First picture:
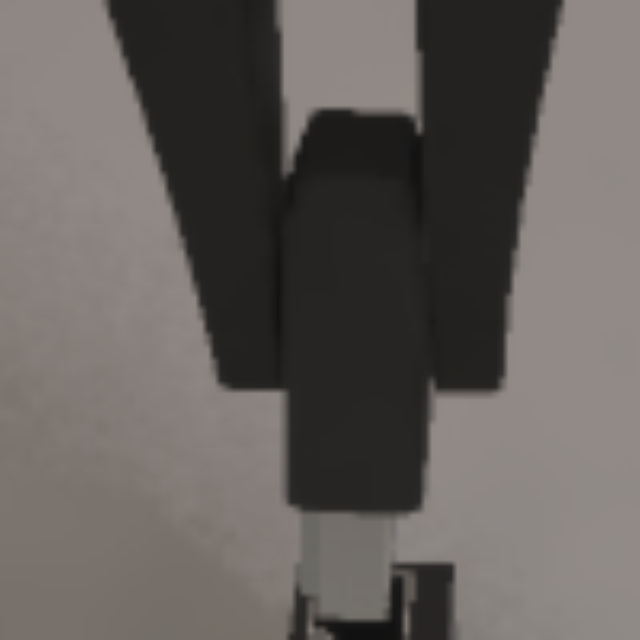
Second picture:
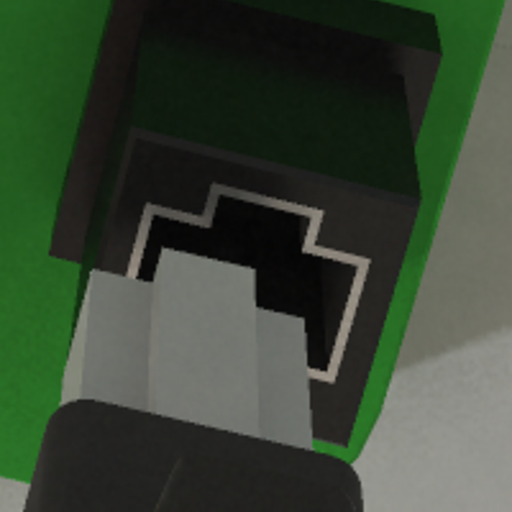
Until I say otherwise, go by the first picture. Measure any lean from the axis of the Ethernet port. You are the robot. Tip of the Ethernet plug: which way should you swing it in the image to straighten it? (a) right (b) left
a
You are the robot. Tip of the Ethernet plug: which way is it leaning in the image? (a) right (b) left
b
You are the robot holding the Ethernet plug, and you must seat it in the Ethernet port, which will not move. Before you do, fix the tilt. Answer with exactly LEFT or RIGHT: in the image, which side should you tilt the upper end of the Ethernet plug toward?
LEFT
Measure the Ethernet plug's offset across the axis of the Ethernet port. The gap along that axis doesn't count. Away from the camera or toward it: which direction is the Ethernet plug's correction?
Away from the camera.
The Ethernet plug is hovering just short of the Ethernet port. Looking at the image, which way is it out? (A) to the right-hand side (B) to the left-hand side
B
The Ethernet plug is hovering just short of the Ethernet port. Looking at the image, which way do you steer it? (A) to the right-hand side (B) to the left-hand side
A
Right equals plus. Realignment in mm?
1.0 mm
